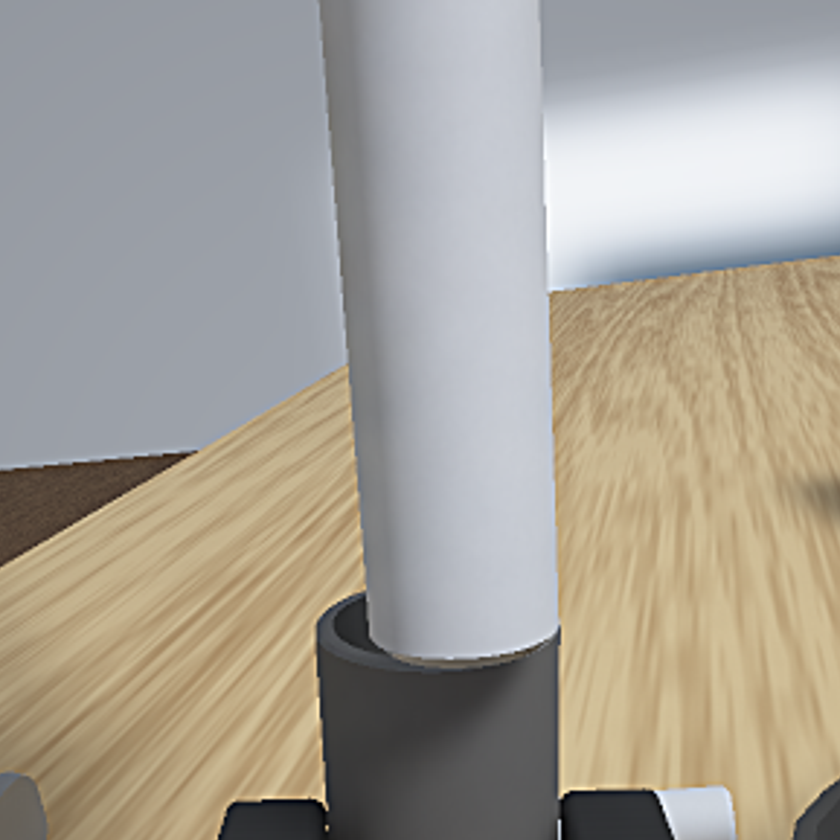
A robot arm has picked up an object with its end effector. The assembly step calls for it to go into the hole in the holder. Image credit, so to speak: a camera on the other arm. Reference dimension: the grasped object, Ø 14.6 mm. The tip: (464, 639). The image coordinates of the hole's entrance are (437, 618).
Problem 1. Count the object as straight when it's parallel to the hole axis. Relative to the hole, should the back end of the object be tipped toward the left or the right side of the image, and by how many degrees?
Toward the right side, 2 degrees
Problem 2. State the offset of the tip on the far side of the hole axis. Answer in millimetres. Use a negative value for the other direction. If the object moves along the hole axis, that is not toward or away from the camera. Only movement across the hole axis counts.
-10
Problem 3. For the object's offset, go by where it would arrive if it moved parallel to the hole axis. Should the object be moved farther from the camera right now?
Yes
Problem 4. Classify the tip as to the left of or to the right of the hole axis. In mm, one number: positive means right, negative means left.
2
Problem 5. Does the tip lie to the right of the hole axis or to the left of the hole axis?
right
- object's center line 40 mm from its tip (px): (433, 82)
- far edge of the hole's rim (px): (437, 584)
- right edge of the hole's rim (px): (541, 615)
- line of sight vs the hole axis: 69°
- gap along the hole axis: 2 mm
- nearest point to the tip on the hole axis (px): (436, 595)
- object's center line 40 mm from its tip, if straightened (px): (452, 77)
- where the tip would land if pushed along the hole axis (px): (465, 665)
